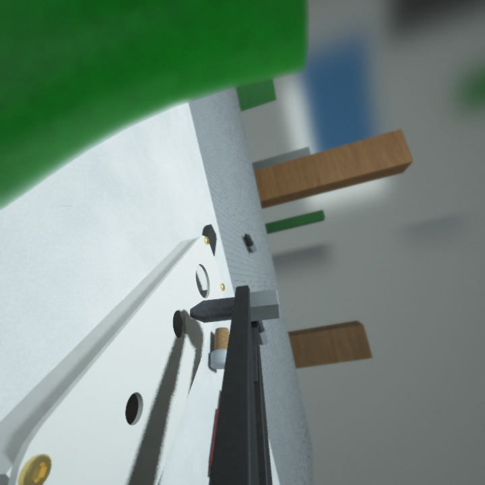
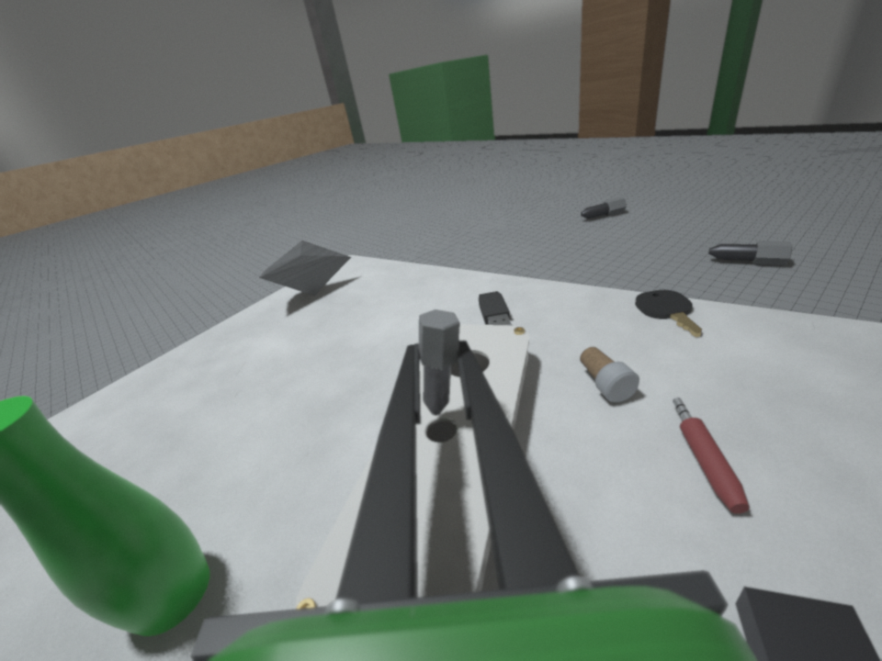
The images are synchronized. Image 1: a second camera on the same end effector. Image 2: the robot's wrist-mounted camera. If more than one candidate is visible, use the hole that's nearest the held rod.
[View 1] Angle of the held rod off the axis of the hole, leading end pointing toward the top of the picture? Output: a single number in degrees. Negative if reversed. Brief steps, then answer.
Leading end at [190, 313]
30 mm back along its center line: [254, 305]
If it were straight, that would be at [252, 301]
The difference has a component of 4.8 px toward the bottom of the picture
At about 2.25 px/mm, that's 4.8 / 2.25 = 2.1 mm
Its tail end leans asin(2.1 / 30) = 4° that way, so its leading end points toward the top of the picture
So: +4
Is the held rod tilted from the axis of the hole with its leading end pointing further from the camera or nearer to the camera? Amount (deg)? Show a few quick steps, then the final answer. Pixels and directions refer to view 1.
If it were straight, the held rod would be seen about 65° from end-on
It's seen about 76° from end-on
Its tail end leans 76 - 65 = 11° further from the camera, so its leading end points nearer to the camera
So: 11° nearer
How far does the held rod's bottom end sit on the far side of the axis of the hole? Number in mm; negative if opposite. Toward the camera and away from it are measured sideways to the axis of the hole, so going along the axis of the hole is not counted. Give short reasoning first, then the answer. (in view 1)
View 1: leading end at [190, 313], hole at [180, 324]
View 2: leading end at [435, 412], hole at [441, 429]
Let g be the gap along the axis, d the offset away from view 1's camera, and s the offset downward in view 1
s ≈ -4.0 mm
In view 1 it looks 5.4 mm out along the axis: 0.89 g + 0.46 d + 0.01 s = 5.4
In view 2 it looks -0.6 mm across the axis (right is positive): 0.86 d + 0.52 s = -0.6
Solving: g = 5.2 mm, d = 1.7 mm
So: +1.7
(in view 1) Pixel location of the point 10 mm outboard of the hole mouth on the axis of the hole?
[200, 320]
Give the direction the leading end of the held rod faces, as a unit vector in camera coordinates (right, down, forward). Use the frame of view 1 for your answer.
[-0.99, 0.11, 0.01]
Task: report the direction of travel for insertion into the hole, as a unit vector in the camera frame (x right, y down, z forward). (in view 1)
[-0.96, 0.23, 0.18]
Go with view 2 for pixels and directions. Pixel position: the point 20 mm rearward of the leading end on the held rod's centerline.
[437, 369]
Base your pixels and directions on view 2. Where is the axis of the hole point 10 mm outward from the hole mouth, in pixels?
[436, 410]
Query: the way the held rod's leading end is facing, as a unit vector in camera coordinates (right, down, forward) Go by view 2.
[-0.04, 0.88, 0.48]
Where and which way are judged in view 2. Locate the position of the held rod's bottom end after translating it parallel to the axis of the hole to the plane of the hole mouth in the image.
[437, 421]
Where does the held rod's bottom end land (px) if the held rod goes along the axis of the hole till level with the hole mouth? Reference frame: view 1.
[180, 314]
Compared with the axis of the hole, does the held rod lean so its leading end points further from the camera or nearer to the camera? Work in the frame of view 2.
nearer
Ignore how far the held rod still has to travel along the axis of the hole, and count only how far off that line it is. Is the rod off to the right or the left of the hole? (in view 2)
It's off to the left.
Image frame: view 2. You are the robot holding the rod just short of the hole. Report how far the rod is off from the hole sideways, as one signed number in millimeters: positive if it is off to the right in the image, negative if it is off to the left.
-0.6 mm
